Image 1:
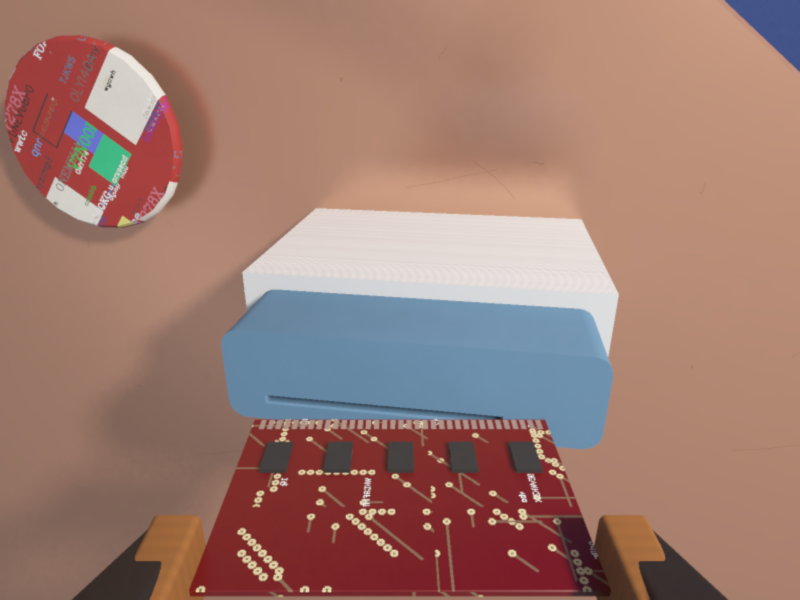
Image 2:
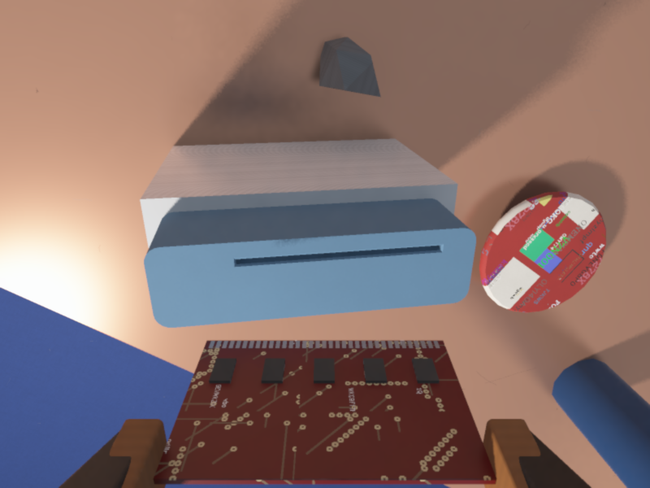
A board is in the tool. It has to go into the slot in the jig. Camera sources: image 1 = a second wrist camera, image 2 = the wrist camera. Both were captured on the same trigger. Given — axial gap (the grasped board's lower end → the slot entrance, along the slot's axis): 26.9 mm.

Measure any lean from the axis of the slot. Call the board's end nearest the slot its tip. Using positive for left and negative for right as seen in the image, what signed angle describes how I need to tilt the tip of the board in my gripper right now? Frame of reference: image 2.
8.4°
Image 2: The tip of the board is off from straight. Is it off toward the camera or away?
away
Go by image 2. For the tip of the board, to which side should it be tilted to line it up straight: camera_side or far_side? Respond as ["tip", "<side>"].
["tip", "camera_side"]
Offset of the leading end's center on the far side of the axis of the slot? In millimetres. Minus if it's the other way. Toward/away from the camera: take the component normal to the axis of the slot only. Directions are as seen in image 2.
12.4
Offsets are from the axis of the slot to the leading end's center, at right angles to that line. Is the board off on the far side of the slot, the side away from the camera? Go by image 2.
Yes
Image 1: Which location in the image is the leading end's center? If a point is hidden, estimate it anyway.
(399, 421)
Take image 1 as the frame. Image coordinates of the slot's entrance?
(380, 409)
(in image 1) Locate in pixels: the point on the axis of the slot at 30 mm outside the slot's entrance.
(358, 476)
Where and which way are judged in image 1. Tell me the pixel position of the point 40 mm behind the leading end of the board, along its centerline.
(399, 552)
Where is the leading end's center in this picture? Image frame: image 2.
(324, 342)
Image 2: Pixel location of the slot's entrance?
(342, 255)
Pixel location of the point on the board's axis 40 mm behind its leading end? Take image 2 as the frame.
(324, 448)
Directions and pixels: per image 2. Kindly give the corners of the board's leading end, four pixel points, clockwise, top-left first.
(211, 340), (438, 340), (437, 344), (212, 344)
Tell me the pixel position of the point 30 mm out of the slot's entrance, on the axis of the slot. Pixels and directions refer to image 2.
(361, 300)
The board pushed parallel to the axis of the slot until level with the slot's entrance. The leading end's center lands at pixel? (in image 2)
(313, 296)
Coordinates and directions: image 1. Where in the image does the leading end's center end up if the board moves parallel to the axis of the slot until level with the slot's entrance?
(414, 367)
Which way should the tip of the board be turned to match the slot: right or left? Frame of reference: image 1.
Right
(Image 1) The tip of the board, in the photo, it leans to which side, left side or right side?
left
